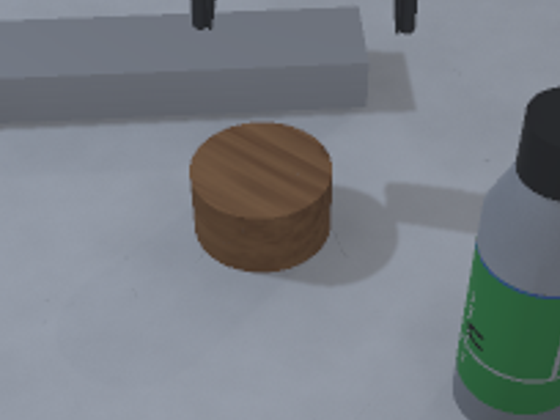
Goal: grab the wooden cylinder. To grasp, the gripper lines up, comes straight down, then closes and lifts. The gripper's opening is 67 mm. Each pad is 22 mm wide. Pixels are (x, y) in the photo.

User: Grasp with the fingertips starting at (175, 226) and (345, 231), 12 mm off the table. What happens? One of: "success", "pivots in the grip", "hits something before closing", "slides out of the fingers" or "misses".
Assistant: success
